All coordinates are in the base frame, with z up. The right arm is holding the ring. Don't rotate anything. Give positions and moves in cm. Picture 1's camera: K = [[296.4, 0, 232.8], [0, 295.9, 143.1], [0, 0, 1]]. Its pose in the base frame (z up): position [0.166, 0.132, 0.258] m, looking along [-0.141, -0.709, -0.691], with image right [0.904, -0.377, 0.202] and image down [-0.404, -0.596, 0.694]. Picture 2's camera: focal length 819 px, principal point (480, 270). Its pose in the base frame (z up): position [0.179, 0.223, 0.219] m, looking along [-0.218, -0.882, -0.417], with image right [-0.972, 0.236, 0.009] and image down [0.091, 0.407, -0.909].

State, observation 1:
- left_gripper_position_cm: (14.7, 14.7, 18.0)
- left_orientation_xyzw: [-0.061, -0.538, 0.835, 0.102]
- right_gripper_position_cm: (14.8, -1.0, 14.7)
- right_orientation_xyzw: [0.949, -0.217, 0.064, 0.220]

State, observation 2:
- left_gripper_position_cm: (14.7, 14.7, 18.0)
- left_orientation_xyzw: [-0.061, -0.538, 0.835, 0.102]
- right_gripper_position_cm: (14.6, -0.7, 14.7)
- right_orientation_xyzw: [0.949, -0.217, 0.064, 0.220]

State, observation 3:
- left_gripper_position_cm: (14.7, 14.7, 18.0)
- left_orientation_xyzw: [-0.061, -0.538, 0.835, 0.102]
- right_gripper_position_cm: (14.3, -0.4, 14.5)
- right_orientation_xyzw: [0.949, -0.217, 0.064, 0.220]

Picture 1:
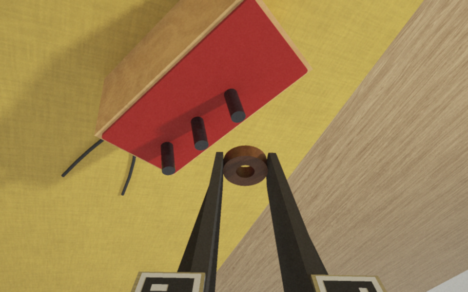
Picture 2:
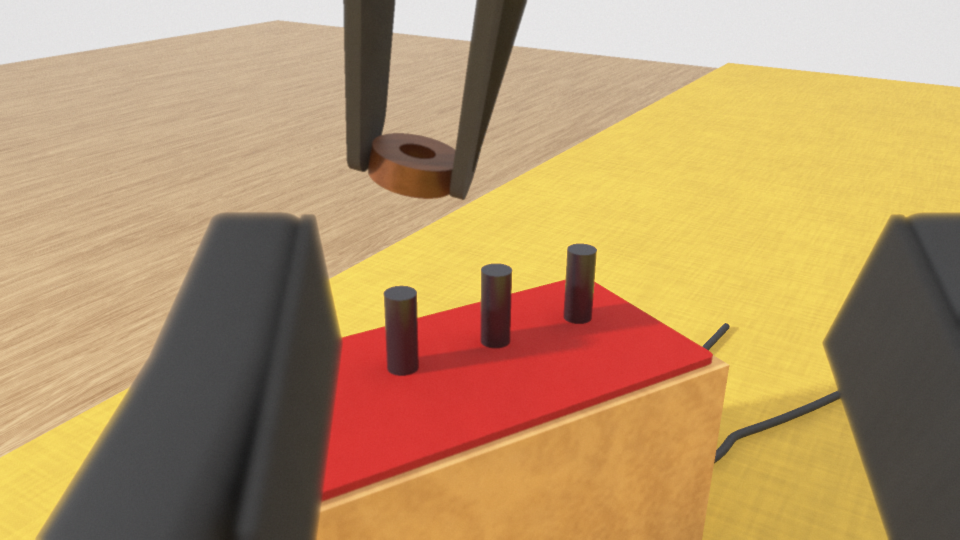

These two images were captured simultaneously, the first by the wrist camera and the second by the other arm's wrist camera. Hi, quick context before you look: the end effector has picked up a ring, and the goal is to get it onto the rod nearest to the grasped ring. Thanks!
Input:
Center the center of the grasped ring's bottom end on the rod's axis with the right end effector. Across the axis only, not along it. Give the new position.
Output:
(14.8, -0.1, 14.5)

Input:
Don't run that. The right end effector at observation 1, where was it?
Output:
(14.8, -1.0, 14.7)
